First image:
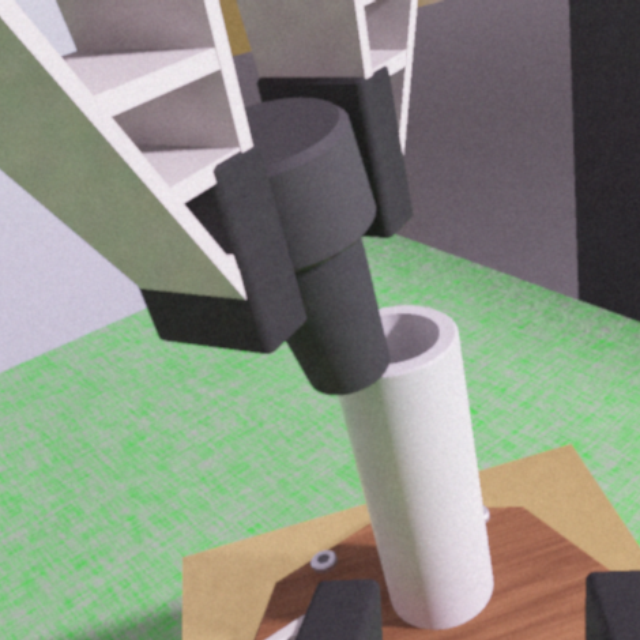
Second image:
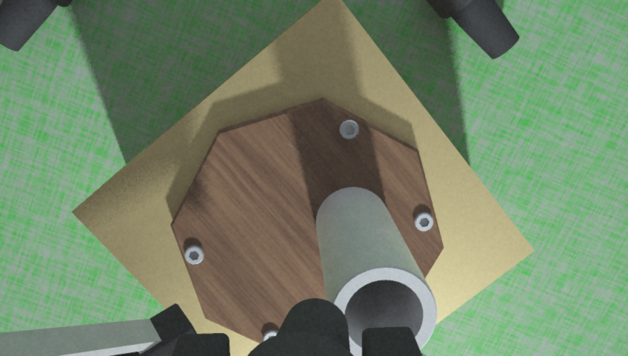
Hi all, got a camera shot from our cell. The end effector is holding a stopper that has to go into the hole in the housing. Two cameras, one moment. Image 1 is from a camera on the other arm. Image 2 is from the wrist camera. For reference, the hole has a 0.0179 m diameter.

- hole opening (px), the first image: (392, 337)
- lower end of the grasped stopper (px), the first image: (349, 366)
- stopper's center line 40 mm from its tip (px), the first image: (260, 140)
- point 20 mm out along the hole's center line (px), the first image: (372, 237)
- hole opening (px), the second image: (383, 316)
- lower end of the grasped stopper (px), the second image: (316, 328)
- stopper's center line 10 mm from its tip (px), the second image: (311, 349)
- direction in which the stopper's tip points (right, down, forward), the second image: [0.09, -0.21, 0.97]
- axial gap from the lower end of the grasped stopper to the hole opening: 3.8 mm
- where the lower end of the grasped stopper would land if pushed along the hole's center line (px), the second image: (315, 320)
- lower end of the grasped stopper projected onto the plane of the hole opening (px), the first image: (353, 385)
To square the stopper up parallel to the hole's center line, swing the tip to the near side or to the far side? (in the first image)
near side
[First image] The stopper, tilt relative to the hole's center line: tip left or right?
right
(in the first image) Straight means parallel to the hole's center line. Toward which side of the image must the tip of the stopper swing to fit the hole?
Left
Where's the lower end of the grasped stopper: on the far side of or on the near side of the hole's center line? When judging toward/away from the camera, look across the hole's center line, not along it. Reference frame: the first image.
near side
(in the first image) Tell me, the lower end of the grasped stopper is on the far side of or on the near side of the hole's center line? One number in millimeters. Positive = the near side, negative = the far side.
13.0
